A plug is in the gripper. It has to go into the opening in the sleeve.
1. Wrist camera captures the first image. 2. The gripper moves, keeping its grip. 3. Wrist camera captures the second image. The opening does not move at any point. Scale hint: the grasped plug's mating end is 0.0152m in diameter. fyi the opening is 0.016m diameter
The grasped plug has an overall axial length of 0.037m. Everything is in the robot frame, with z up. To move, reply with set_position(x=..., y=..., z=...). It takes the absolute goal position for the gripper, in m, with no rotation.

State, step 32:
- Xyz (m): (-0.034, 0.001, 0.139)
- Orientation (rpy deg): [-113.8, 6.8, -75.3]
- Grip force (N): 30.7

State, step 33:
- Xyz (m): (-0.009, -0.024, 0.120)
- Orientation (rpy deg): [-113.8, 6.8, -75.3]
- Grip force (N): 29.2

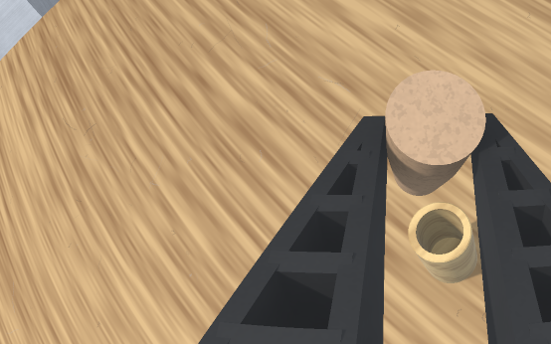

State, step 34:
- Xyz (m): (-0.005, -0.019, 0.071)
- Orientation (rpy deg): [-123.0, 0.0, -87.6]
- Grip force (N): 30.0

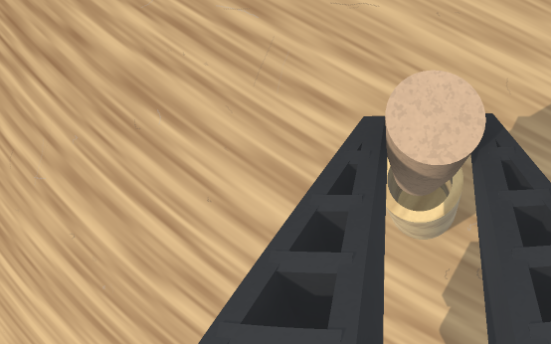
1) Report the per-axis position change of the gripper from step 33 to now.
(0.004, 0.005, -0.049)
